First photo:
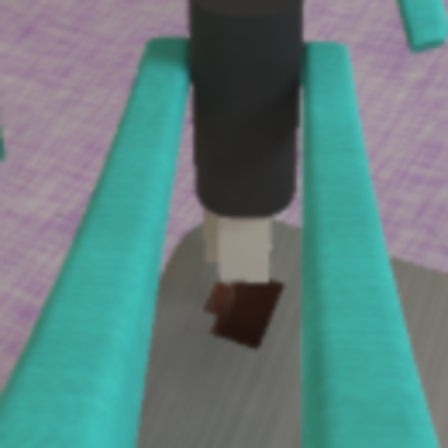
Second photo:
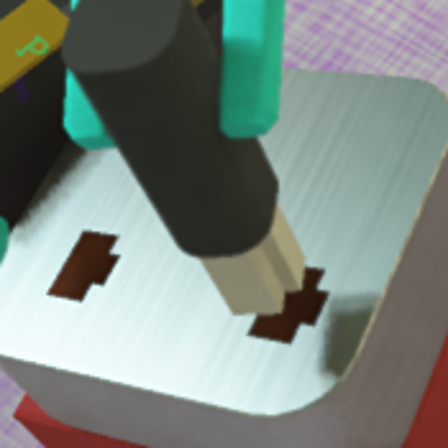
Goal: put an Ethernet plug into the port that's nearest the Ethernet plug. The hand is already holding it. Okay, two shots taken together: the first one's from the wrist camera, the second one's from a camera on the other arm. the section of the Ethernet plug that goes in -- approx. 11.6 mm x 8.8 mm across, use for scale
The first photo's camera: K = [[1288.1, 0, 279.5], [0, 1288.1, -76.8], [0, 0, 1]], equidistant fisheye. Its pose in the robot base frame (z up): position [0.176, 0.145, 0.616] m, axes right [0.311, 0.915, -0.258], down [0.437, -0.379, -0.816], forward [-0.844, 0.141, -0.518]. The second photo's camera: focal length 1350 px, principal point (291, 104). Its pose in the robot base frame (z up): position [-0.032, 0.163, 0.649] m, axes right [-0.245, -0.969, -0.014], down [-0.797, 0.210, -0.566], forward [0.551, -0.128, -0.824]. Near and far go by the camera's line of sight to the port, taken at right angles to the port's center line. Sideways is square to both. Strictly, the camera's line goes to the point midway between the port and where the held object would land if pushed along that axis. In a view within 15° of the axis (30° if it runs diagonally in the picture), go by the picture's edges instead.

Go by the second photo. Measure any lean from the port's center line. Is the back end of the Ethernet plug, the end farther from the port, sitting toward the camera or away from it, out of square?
Toward the camera
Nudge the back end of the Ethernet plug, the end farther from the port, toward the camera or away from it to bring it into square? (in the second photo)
Away from it
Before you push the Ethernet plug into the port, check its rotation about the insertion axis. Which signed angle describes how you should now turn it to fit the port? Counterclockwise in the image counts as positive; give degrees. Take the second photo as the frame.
-17°
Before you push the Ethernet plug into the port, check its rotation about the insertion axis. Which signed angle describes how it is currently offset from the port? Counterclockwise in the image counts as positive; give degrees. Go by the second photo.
+17°
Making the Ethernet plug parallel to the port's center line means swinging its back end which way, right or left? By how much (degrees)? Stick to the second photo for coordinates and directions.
Left, 3°
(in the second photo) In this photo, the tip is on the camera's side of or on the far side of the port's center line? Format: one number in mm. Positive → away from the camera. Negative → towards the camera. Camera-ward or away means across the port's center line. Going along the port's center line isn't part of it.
-3.2
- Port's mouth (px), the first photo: (248, 308)
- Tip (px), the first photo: (245, 249)
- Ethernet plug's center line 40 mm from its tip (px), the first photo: (246, 37)
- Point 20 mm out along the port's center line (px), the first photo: (262, 225)
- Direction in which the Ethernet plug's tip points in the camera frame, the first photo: [-0.02, 0.79, 0.61]
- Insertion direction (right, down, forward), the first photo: [-0.11, 0.77, 0.63]
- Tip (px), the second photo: (263, 277)
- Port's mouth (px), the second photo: (286, 302)
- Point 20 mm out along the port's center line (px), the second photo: (229, 217)
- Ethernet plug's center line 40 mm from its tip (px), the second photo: (156, 80)
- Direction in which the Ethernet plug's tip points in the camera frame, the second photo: [0.28, 0.63, 0.72]
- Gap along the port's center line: 10.4 mm
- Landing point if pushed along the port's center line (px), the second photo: (292, 319)
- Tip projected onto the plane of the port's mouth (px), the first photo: (239, 291)
